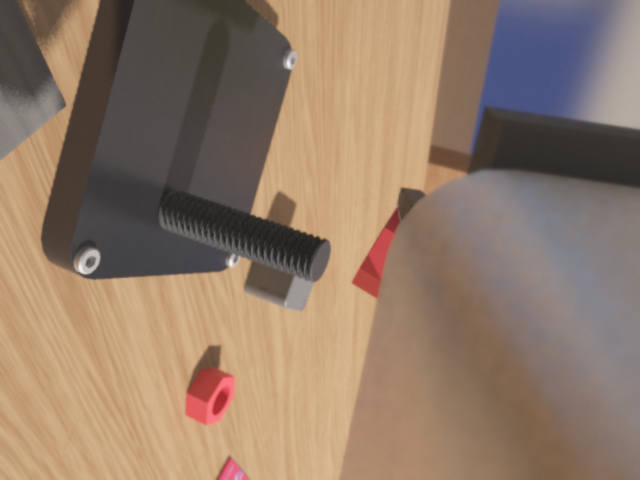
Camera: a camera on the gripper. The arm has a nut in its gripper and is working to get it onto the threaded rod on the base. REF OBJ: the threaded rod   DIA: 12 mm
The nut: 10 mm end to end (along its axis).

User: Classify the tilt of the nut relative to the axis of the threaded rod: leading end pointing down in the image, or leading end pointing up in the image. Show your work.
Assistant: Leading end at (373, 245)
10 mm back along its center line: (408, 265)
If it were straight, that would be at (411, 257)
The difference has a component of 8.9 px down in the image
At about 4.08 px/mm, that's 8.9 / 4.08 = 2.2 mm
Its back end leans asin(2.2 / 10) = 13° that way, so its leading end points up in the image
So: up
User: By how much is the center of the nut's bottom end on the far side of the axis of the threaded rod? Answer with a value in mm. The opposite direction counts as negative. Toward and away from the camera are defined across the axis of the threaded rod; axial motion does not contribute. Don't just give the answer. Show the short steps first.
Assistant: Leading end at (373, 245), threaded rod at (321, 261)
Gap along the axis ≈ 11.3 mm
Pushed straight on, it lands at (332, 231)
Its miss has a component of 1.0 px away from the camera
Scale that way ≈ 1.25 px/mm
Offset = 1.0 / 1.25 = 0.8 mm
So: 0.8
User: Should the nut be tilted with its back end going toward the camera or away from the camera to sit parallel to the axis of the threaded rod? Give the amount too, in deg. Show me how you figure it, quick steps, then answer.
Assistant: If it were straight, the nut would be seen about 76° from end-on
It's seen about 89° from end-on
Its back end leans 89 - 76 = 13° away from the camera, so its leading end points toward the camera
So: toward, 13°
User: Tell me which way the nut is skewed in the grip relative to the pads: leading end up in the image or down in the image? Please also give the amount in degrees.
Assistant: up, 17°
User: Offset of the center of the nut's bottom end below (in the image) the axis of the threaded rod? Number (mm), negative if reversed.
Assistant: -8.0
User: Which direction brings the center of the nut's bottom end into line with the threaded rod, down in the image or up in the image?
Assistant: down
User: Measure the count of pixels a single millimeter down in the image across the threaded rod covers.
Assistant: 3.9
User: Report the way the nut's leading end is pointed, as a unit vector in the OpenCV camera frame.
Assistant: [-0.85, -0.51, 0.10]
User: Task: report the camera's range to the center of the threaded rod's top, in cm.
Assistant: 14.7 cm
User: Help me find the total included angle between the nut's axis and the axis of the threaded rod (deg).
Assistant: 19°
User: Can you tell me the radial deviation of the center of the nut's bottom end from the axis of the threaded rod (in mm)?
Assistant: 8.1 mm
